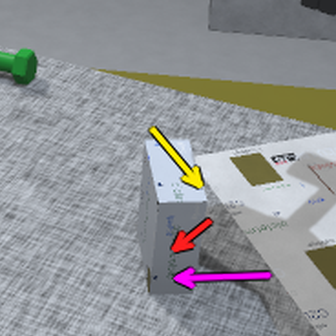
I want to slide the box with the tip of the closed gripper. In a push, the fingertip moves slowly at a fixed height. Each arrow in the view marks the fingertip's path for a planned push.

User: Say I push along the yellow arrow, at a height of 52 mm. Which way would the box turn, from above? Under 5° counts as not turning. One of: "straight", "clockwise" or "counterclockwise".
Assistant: clockwise
